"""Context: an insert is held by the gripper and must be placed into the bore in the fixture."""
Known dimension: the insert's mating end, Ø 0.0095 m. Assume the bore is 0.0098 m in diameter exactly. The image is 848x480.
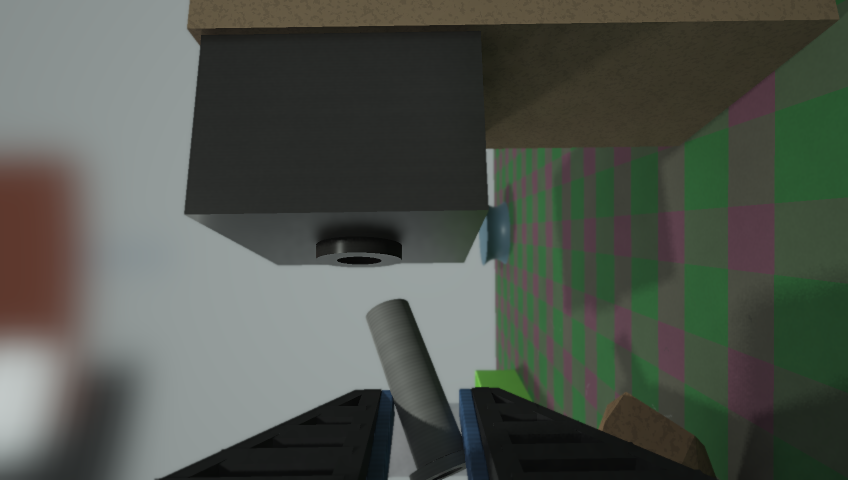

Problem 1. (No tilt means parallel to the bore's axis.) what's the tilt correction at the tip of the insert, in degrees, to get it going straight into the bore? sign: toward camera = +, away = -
+22°
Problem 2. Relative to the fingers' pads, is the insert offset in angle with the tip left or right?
left
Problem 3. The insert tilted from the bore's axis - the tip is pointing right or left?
left
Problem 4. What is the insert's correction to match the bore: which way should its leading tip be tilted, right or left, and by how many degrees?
Right, 18 degrees
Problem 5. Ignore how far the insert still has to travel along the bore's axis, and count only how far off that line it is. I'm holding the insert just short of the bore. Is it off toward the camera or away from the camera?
It's off toward the camera.
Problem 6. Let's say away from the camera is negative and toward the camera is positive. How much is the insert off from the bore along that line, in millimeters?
+3.1 mm
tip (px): (387, 310)
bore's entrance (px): (359, 260)
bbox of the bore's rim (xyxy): [336, 256, 381, 264]
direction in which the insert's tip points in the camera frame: [-0.36, -0.79, 0.50]
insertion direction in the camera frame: [-0.02, -0.98, 0.21]
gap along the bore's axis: 11.2 mm
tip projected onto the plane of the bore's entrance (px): (387, 258)
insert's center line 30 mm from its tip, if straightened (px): (387, 465)
